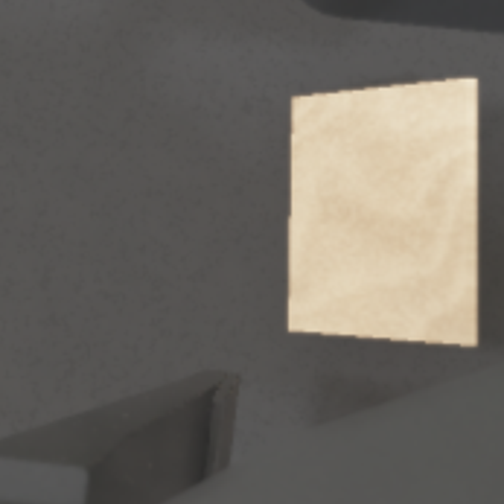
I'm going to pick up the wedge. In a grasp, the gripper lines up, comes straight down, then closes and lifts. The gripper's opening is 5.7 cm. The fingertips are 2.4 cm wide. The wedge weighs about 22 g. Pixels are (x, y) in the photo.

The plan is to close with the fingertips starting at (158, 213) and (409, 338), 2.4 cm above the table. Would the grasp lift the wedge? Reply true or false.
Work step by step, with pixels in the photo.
Way in: a finger hits the wedge at (465, 301).
Answer: false
